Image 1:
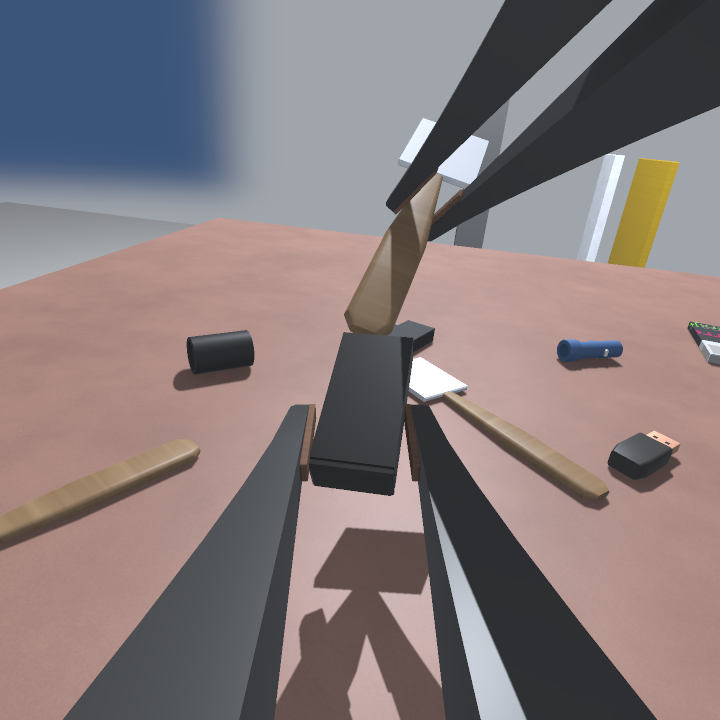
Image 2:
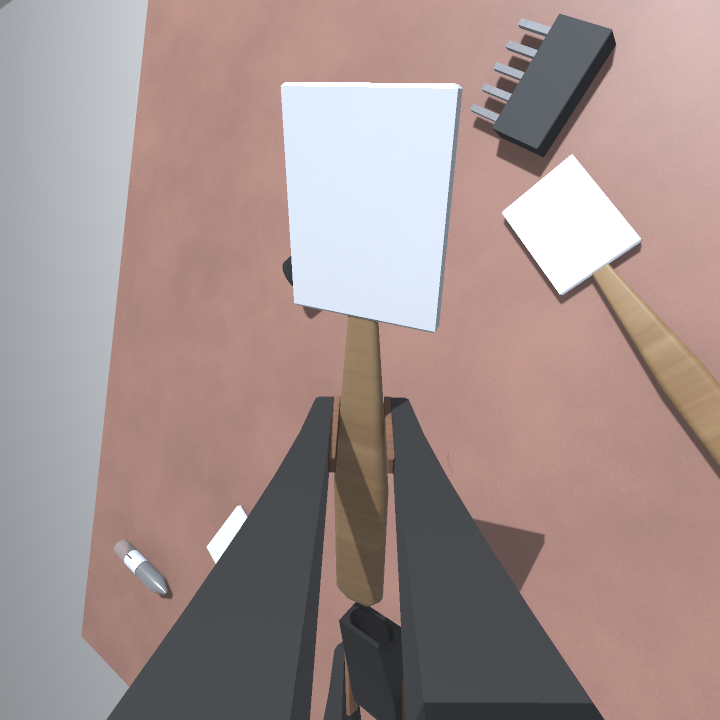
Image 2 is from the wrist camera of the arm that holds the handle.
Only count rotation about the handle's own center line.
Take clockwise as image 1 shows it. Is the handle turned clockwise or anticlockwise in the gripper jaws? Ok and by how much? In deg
anticlockwise, 24.5°
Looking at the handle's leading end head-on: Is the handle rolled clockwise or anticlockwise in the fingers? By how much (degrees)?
anticlockwise, 24.5°
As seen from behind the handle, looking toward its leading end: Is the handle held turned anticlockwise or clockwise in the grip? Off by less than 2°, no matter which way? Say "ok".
clockwise
